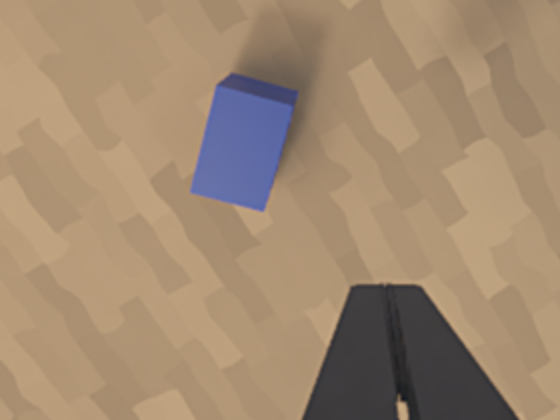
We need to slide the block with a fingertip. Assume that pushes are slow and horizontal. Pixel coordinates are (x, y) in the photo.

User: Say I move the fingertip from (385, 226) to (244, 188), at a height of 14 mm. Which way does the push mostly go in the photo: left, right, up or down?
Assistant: left

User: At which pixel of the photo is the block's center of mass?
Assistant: (247, 139)

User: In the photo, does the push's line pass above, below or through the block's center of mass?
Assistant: Below it

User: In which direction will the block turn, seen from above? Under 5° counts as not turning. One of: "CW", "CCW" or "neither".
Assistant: CW
